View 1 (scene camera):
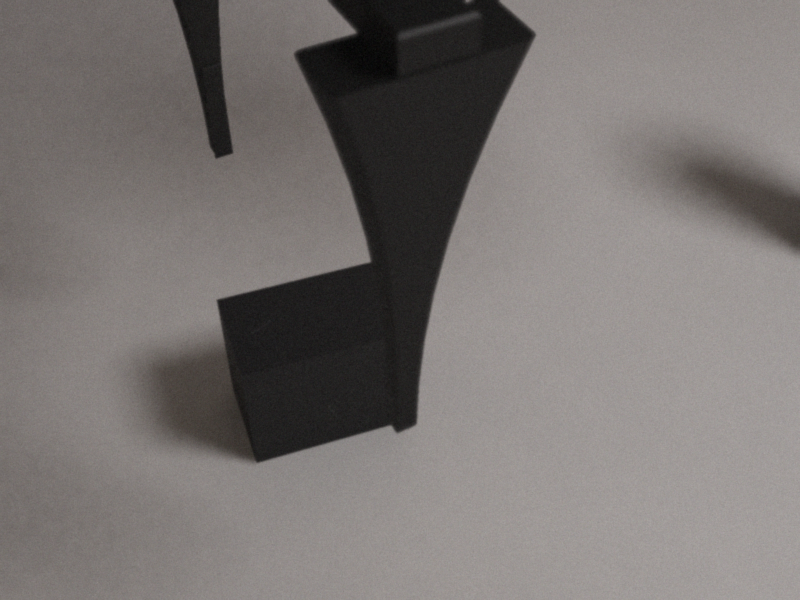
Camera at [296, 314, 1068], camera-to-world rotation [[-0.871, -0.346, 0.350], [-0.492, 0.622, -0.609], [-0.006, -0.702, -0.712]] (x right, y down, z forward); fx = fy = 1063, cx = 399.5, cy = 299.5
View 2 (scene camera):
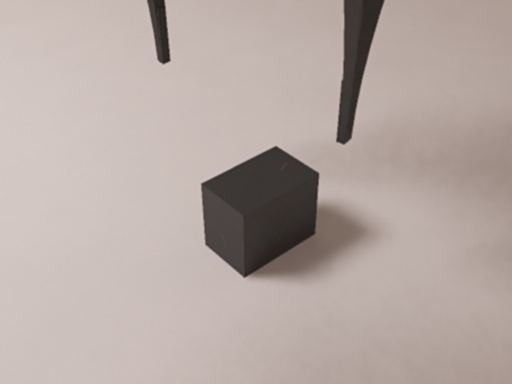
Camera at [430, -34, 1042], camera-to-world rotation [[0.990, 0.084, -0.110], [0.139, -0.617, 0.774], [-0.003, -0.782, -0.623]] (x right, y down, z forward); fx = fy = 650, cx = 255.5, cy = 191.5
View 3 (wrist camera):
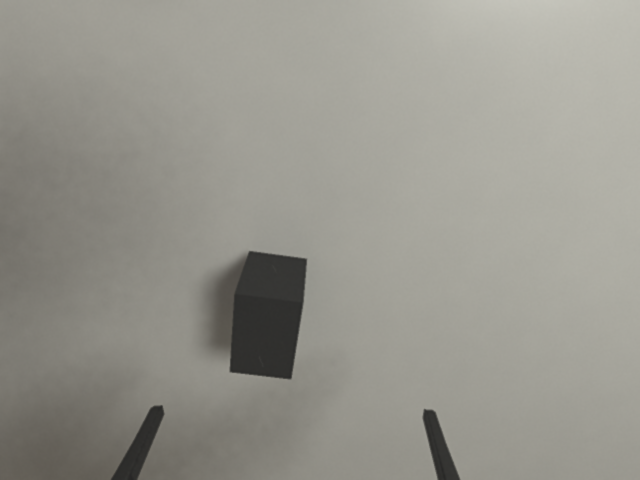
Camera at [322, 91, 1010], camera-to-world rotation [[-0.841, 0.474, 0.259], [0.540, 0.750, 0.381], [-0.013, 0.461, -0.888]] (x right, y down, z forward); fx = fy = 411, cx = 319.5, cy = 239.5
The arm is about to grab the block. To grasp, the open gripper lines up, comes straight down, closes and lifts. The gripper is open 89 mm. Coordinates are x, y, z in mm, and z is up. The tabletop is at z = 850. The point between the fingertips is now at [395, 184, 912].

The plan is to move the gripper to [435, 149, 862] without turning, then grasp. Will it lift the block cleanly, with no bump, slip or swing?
No

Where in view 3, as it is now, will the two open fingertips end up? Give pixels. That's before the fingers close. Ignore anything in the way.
[83, 303] and [282, 306]

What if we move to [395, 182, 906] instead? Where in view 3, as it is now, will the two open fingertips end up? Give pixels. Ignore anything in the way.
[166, 392] and [417, 396]

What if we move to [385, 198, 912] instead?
[211, 422] and [466, 426]

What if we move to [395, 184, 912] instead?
[164, 408] and [422, 412]

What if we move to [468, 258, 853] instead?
[192, 446] and [344, 449]

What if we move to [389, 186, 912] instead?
[179, 407] and [439, 411]

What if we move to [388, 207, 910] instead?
[222, 435] and [466, 438]
